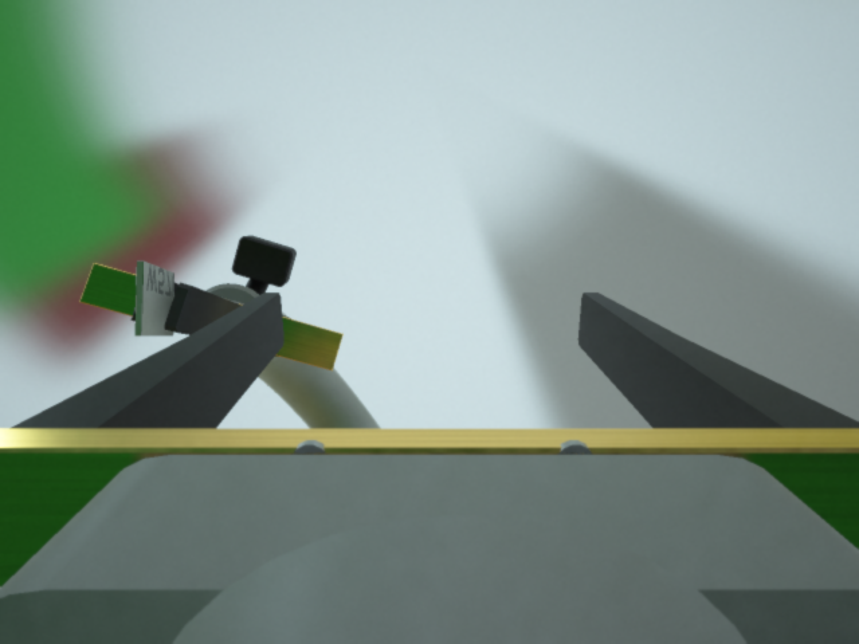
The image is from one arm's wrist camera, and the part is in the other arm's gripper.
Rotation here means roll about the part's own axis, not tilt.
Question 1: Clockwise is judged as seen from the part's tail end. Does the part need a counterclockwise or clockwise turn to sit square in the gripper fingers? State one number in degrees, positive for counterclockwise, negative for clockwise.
+16
